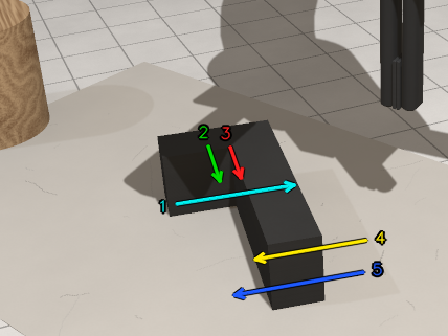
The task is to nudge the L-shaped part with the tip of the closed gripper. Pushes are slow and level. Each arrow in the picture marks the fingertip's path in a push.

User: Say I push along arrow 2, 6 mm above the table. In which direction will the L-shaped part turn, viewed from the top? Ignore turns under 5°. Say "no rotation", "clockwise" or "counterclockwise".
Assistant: no rotation
